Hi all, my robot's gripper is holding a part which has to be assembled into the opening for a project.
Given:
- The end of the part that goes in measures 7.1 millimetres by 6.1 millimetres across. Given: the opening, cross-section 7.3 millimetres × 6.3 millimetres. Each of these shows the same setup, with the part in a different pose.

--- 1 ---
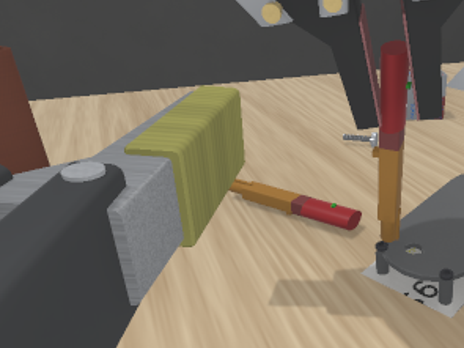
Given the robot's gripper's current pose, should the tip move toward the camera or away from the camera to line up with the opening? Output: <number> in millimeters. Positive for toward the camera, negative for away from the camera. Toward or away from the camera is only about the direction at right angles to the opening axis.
4.1
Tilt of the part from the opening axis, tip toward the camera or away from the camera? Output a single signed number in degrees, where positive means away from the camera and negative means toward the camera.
5.8
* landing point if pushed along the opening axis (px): [388, 241]

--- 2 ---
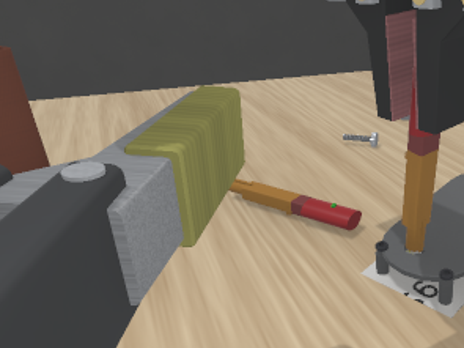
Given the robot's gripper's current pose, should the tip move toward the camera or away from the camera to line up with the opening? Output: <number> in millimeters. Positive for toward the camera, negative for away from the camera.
0.1
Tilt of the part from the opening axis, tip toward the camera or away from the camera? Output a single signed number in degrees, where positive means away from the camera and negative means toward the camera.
2.6
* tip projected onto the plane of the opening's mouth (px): [413, 247]

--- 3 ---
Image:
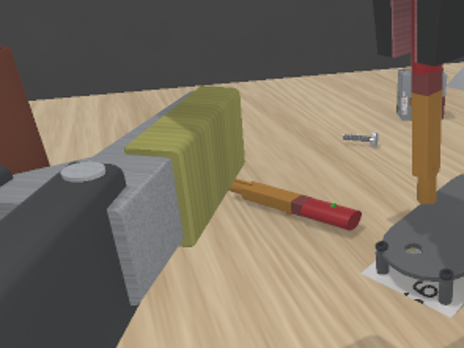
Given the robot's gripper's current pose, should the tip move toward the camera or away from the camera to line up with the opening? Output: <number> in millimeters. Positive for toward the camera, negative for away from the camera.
7.1
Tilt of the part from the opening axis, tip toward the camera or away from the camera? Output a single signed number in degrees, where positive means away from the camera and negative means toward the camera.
0.0
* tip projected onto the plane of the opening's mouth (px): [425, 236]

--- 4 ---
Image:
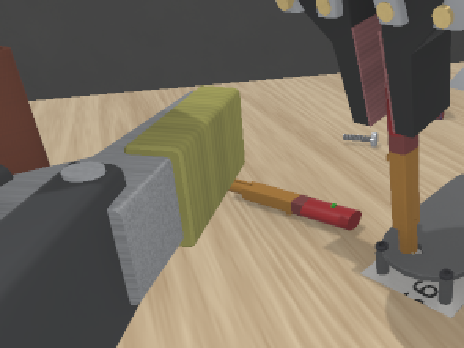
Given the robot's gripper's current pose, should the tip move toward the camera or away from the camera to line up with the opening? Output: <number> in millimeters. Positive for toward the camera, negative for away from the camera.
-1.2
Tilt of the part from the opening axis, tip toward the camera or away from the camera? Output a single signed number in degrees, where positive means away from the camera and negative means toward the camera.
0.2
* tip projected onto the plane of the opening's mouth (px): [407, 250]

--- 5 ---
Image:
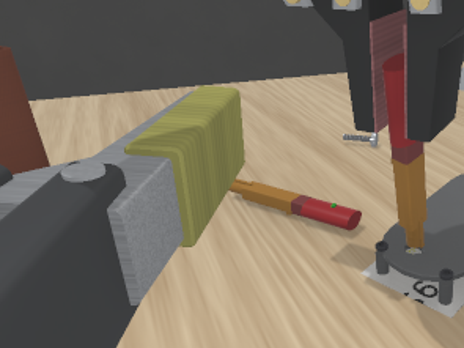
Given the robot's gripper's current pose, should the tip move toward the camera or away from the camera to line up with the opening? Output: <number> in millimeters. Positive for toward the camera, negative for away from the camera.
1.3
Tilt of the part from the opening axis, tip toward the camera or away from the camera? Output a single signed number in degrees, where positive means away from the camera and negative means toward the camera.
11.2
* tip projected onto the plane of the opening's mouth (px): [414, 245]

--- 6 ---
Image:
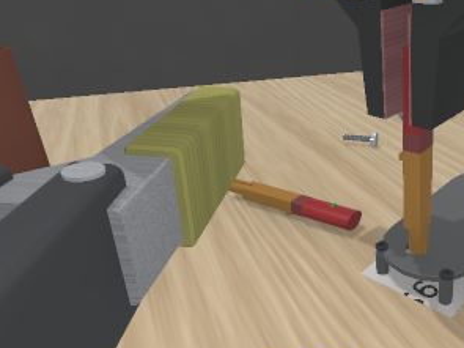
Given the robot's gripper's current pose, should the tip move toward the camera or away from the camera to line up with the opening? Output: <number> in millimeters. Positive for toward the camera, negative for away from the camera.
-3.5
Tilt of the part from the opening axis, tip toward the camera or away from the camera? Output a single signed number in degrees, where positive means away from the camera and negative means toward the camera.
0.0
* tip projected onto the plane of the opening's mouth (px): [417, 254]

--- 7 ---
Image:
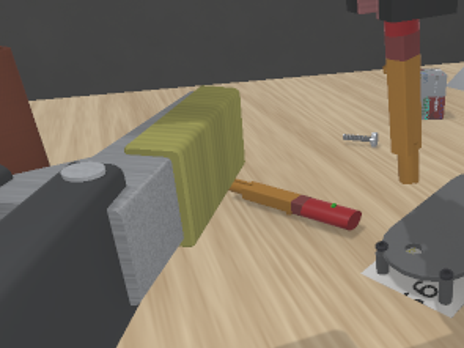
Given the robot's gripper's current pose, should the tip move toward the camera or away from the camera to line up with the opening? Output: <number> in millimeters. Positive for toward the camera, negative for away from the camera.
-2.6
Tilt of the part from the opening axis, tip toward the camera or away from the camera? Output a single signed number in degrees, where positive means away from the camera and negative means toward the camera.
1.8
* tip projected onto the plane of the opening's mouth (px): [408, 252]

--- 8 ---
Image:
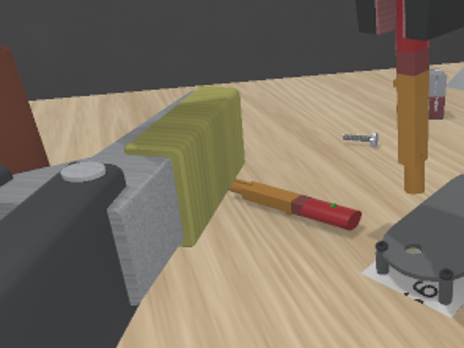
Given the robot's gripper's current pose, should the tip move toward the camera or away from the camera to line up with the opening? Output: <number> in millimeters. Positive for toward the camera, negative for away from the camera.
0.0
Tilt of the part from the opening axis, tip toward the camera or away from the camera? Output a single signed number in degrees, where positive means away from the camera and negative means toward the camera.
0.0
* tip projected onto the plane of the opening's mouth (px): [413, 248]
